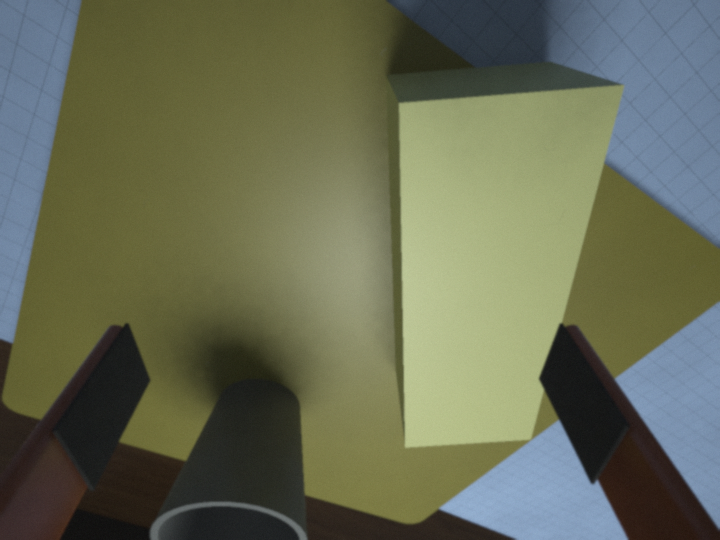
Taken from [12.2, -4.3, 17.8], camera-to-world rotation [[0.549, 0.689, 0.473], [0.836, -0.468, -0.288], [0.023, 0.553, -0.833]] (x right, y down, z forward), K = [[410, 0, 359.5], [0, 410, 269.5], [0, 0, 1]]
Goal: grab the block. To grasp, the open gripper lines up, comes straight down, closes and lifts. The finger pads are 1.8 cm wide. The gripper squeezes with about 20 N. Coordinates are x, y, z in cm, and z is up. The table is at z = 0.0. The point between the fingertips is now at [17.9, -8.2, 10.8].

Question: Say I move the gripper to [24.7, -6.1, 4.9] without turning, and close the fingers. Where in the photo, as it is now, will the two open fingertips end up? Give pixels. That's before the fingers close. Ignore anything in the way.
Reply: [367, 326] and [594, 326]

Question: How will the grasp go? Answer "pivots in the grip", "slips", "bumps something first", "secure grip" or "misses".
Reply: secure grip

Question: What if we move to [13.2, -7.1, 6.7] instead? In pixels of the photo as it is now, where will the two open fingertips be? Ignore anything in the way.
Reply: [89, 106] and [466, 112]

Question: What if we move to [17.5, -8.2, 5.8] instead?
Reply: [194, 234] and [483, 236]

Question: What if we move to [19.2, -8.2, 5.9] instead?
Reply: [229, 273] and [504, 274]

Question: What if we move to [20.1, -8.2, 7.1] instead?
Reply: [240, 312] and [525, 312]
